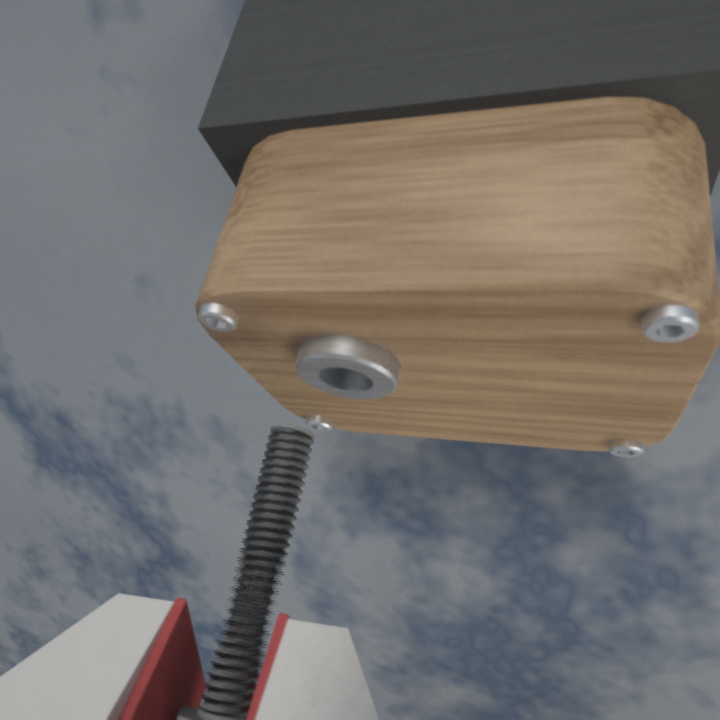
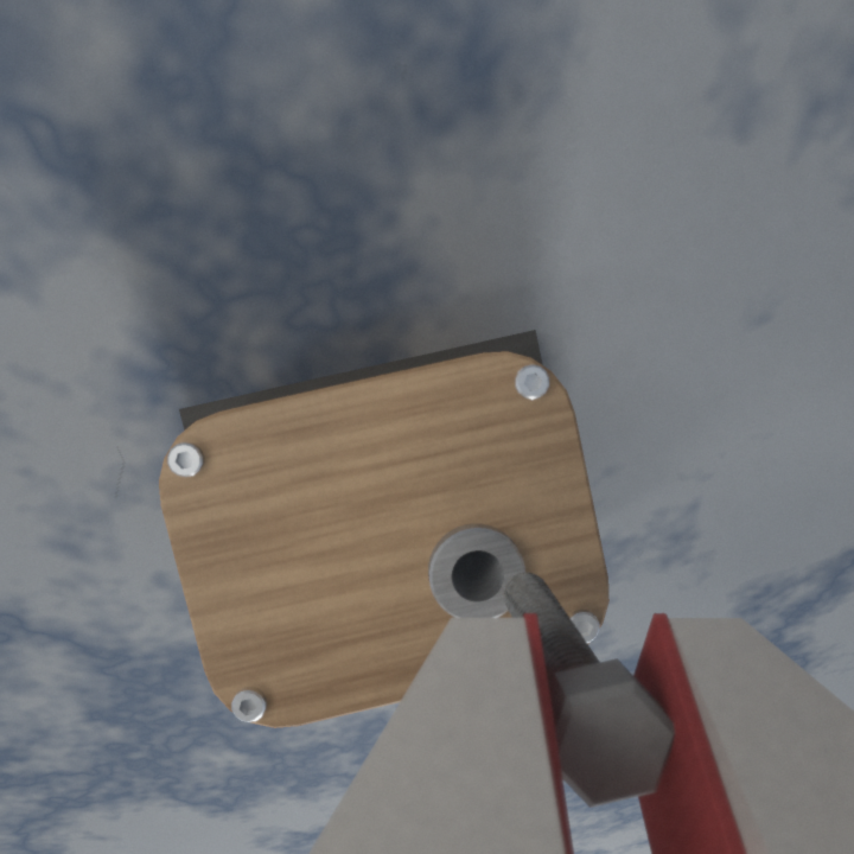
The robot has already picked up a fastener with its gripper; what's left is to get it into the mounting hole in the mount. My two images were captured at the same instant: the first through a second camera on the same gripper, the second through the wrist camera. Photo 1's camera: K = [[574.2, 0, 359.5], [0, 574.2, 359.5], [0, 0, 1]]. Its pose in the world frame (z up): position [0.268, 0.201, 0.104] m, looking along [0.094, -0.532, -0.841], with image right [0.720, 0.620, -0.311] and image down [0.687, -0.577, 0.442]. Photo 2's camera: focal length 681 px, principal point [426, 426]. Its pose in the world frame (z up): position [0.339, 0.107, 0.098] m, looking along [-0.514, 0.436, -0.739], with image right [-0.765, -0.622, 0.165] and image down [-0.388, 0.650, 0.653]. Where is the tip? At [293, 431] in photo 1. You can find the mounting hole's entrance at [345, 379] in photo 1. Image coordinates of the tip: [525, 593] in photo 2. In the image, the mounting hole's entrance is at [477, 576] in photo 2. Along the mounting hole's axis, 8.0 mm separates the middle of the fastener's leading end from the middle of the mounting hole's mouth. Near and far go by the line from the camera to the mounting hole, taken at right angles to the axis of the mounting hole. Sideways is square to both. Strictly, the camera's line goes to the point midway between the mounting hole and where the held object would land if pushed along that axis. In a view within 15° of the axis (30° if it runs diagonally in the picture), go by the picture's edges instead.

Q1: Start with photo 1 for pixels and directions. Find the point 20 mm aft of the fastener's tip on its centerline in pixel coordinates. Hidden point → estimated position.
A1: [253, 597]
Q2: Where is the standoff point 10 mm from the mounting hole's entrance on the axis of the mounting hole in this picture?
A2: [330, 452]
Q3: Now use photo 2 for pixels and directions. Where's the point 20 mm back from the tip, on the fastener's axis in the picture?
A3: [562, 657]
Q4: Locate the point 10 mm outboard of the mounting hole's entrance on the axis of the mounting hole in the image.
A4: [487, 600]
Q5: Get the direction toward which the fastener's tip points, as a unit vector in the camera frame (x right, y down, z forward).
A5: [-0.04, -0.09, 1.00]
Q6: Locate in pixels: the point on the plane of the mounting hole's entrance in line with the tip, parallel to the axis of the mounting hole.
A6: [514, 574]
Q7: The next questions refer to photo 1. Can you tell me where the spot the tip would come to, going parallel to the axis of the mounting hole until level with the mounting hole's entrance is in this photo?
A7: [306, 374]
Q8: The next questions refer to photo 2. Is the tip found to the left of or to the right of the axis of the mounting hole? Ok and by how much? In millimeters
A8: 5 mm right
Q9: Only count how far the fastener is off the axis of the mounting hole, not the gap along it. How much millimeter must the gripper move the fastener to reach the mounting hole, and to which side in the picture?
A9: 5 mm to the left
